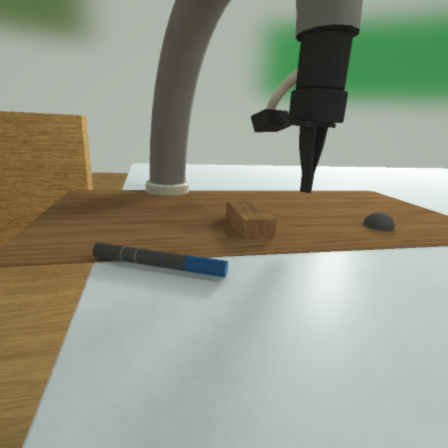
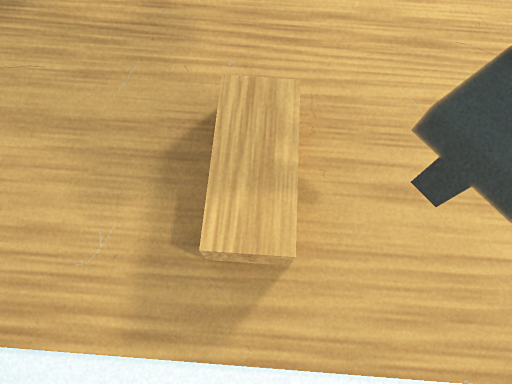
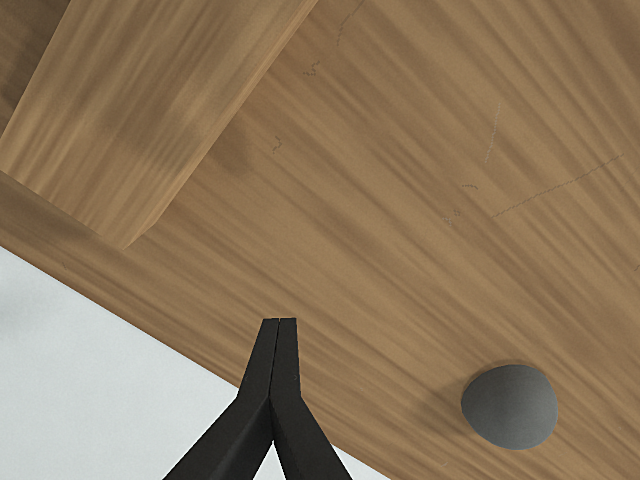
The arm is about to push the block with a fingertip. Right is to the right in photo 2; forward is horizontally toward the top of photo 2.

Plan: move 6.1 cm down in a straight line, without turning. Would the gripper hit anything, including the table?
Yes.
